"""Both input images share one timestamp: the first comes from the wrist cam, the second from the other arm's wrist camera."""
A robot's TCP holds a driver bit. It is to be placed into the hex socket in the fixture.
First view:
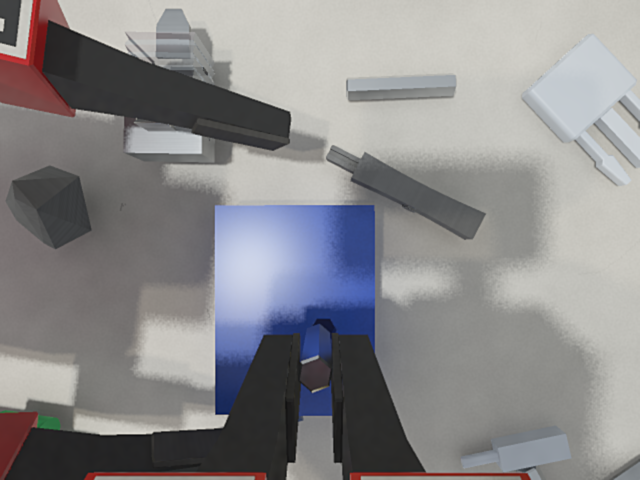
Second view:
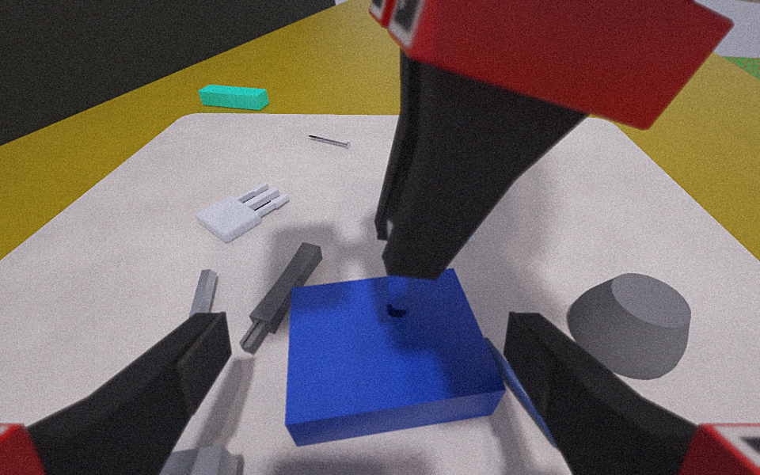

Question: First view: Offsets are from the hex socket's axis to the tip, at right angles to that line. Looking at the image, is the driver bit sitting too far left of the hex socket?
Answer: Yes
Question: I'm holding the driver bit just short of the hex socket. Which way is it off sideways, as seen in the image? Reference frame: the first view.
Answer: Left.
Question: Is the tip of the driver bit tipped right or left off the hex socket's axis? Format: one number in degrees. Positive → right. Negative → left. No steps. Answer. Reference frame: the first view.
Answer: -1
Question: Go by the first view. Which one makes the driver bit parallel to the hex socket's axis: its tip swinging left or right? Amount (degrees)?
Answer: 1° right
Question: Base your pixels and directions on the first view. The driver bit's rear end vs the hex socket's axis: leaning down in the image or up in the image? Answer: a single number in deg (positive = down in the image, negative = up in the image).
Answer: -1
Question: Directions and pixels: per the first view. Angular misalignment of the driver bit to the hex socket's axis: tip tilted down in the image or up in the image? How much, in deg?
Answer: 1° down
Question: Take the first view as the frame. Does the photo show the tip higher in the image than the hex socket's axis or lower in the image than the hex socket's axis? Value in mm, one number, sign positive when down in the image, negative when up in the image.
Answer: 1
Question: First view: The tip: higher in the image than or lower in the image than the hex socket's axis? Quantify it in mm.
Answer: 1 mm lower
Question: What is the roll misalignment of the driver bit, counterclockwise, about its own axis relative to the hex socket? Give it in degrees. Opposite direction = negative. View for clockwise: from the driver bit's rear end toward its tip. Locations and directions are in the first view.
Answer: 20
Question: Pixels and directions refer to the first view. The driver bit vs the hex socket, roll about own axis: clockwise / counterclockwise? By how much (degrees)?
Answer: 20° counterclockwise
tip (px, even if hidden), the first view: (317, 336)
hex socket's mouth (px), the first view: (323, 330)
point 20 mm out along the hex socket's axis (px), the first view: (321, 347)
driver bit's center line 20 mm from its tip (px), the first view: (316, 353)
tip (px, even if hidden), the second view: (400, 302)
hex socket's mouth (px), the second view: (397, 308)
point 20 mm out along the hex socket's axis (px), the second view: (398, 270)
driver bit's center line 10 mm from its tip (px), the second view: (400, 283)
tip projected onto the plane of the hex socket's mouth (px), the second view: (399, 312)
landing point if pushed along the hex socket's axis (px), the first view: (317, 332)
